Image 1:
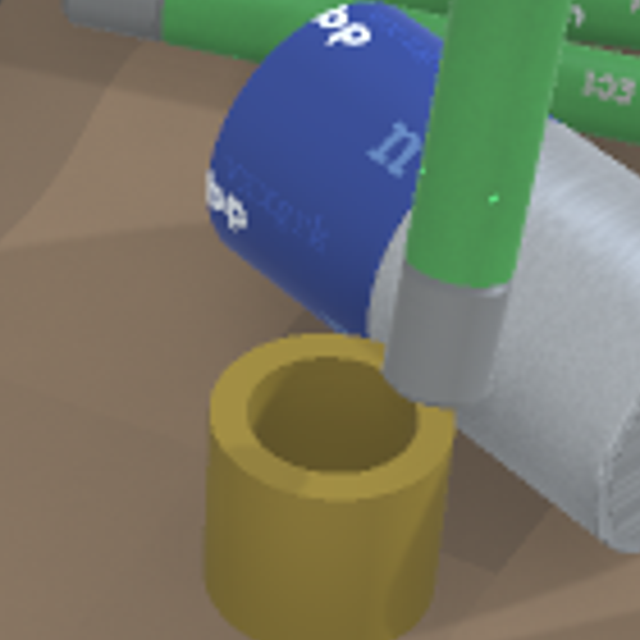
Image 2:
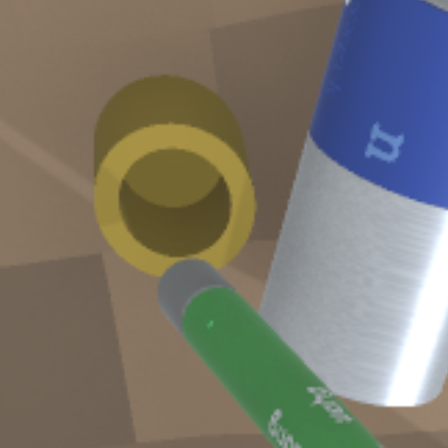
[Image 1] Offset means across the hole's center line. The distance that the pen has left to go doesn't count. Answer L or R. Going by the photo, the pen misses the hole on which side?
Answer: R

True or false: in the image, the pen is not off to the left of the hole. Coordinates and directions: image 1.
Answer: True

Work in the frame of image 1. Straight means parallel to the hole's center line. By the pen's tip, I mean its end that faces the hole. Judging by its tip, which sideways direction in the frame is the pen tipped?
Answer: Left

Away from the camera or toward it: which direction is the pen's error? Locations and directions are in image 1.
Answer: Toward the camera.

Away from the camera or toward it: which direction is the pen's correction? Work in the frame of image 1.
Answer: Away from the camera.

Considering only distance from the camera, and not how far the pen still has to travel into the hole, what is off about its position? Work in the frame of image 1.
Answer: It is too close to the camera

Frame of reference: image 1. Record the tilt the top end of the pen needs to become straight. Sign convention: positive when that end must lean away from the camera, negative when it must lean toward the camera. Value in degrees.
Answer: -15°

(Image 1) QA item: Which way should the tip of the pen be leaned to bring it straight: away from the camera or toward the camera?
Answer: The tip should be leaned 15° away from the camera.
